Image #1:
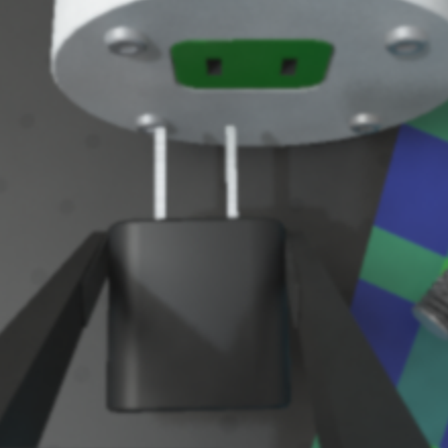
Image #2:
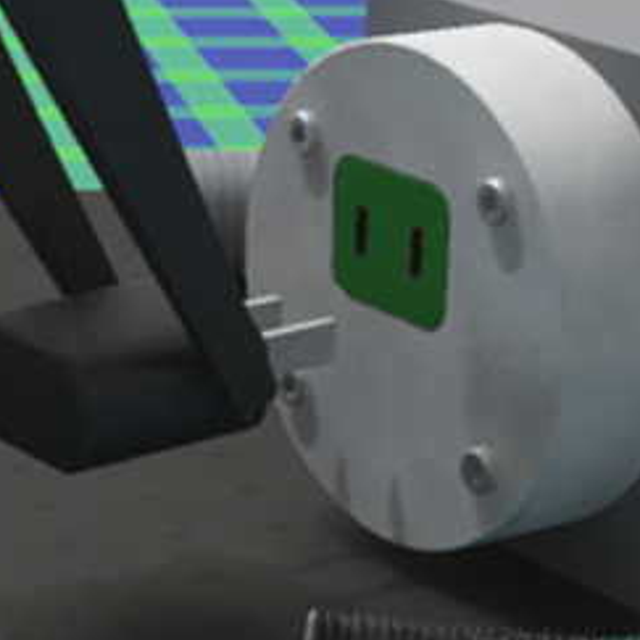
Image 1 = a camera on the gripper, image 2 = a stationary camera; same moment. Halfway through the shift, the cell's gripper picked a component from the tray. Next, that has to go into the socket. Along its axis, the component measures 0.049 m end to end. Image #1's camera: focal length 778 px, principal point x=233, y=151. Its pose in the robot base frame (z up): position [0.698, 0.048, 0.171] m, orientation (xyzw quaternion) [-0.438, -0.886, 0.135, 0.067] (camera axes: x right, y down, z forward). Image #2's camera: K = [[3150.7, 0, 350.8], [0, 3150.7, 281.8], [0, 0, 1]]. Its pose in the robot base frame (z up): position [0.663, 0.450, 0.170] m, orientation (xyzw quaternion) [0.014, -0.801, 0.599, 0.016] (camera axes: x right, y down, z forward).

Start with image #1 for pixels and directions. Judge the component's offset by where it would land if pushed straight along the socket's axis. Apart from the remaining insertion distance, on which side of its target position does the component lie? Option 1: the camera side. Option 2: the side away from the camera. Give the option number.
2

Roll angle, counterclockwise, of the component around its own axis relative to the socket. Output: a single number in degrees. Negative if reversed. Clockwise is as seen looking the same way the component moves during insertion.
0

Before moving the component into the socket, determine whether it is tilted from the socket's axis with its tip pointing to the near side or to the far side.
near side
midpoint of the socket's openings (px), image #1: x=251, y=66
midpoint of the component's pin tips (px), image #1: x=196, y=130
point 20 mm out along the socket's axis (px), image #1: x=252, y=180
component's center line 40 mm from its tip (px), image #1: x=198, y=353
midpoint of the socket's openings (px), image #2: x=388, y=242
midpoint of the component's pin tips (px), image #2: x=307, y=328
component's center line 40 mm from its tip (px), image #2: x=75, y=381
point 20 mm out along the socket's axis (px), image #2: x=274, y=261
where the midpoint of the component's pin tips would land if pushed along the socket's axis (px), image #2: x=341, y=321
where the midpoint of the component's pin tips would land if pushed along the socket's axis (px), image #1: x=196, y=98

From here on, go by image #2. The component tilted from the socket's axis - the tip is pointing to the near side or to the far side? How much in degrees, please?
0 degrees
